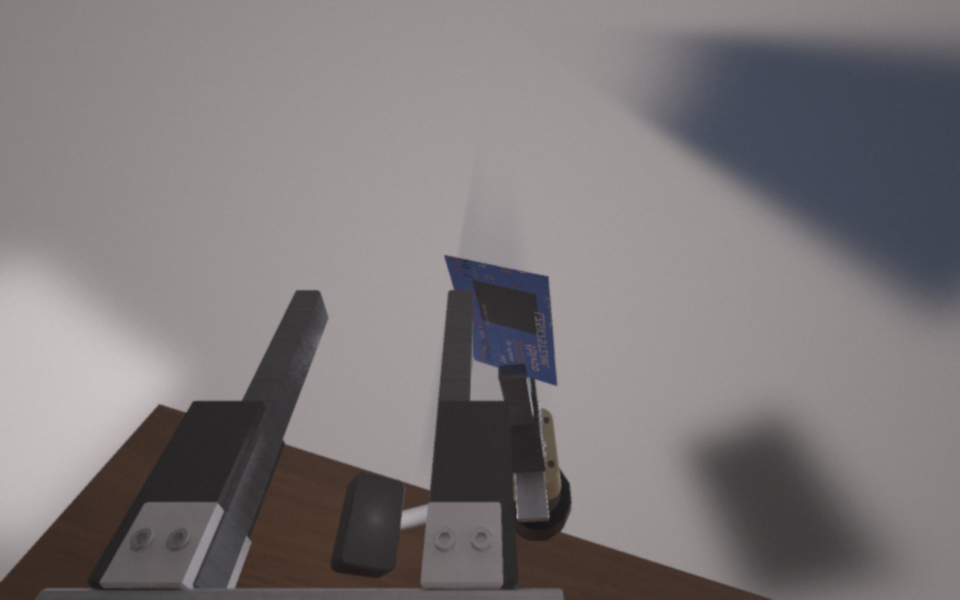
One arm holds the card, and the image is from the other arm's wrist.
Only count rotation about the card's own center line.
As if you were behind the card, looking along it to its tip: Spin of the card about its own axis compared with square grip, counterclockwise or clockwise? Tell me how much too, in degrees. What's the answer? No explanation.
counterclockwise, 26°
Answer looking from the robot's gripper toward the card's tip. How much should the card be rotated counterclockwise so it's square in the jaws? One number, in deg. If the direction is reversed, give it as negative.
-26
